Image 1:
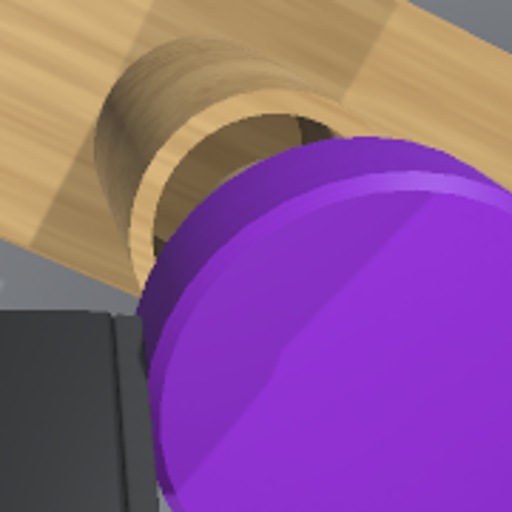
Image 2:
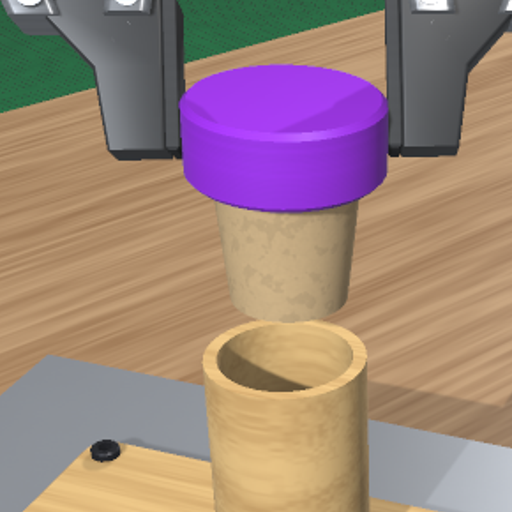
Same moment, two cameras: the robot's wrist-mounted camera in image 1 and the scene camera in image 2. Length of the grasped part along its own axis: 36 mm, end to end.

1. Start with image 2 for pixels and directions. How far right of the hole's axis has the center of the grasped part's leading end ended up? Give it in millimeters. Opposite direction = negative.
+1.3
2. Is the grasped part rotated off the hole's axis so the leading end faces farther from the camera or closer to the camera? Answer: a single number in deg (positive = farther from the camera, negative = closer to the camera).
0
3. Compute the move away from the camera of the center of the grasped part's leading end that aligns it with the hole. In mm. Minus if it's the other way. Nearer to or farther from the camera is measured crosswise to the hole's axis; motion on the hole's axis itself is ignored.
+0.4
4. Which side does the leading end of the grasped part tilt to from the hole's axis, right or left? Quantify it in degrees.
1° left
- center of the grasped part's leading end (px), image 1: x=280, y=261
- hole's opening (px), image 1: x=266, y=230
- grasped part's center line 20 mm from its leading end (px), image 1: x=329, y=333
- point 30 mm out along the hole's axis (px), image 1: x=341, y=324
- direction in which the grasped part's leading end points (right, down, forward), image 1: [-0.02, -0.44, 0.90]
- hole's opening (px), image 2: x=285, y=356
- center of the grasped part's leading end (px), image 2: x=289, y=295
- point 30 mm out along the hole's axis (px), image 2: x=277, y=201
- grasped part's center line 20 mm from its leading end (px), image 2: x=286, y=187
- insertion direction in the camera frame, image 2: [-0.03, 0.84, 0.54]
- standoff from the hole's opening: 12.5 mm
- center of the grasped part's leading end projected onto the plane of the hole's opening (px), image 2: x=292, y=357
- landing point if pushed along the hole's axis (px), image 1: x=254, y=227
